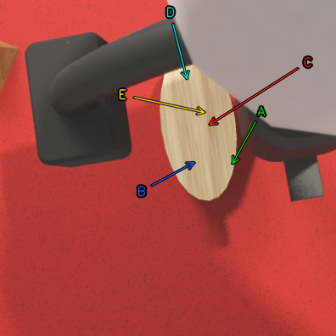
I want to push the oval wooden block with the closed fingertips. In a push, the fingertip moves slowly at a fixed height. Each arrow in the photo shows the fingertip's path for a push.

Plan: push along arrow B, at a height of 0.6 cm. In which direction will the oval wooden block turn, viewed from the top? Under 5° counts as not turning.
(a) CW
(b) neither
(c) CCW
c

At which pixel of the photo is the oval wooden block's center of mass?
(199, 128)
